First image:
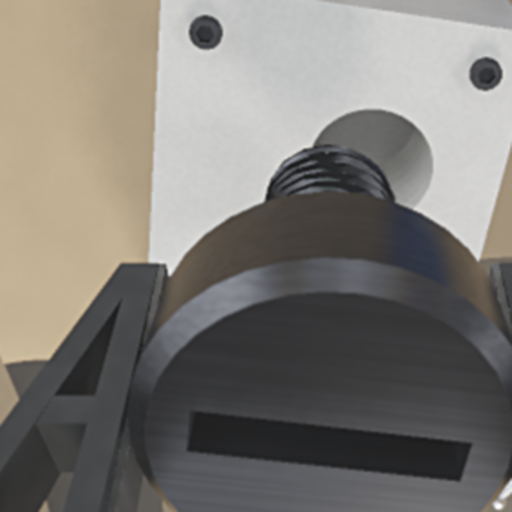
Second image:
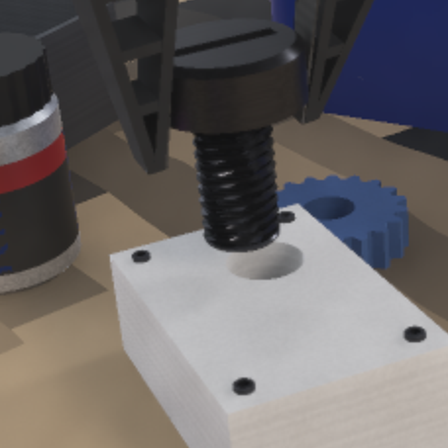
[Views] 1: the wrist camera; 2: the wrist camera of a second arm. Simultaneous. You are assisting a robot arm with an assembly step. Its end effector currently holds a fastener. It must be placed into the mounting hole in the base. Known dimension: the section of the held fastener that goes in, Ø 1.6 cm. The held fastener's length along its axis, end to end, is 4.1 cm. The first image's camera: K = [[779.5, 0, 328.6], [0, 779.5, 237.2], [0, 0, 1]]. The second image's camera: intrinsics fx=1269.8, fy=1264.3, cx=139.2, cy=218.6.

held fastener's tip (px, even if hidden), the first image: (329, 203)
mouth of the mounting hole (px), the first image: (370, 169)
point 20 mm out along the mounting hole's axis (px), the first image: (379, 243)
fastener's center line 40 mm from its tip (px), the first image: (329, 434)
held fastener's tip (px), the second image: (242, 235)
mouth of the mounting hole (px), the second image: (264, 260)
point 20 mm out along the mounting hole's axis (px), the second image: (257, 173)
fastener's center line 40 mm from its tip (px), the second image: (224, 49)
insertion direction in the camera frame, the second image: [0.12, 0.89, 0.45]
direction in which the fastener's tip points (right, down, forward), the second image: [0.12, 0.89, 0.45]
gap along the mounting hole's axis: 8.1 mm
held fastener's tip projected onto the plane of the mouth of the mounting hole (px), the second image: (245, 270)
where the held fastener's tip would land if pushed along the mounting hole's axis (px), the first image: (329, 176)

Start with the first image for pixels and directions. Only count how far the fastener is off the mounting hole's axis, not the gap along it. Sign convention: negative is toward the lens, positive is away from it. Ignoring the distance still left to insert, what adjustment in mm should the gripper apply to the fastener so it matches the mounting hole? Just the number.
-0.6

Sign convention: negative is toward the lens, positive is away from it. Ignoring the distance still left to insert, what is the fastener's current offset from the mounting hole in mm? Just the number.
0.6
